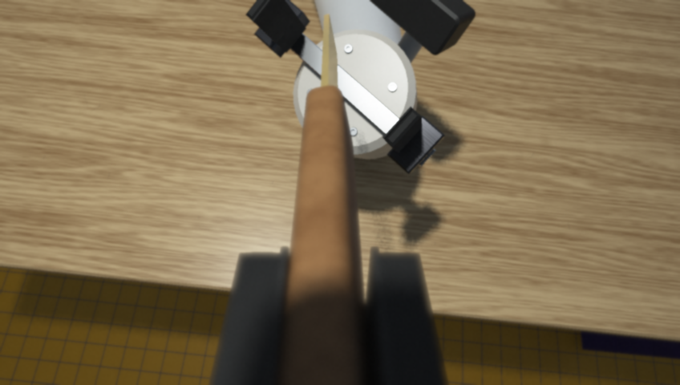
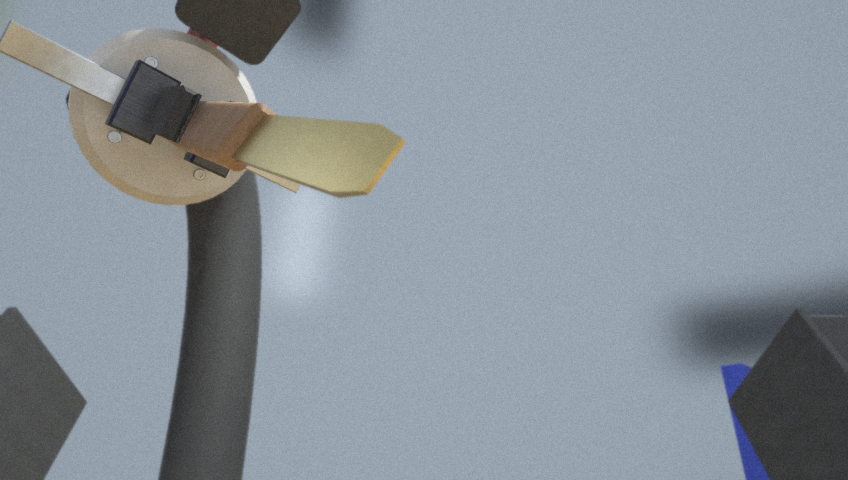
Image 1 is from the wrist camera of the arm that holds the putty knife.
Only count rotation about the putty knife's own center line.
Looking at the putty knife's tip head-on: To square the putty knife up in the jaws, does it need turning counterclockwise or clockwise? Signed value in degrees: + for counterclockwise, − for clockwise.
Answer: 12
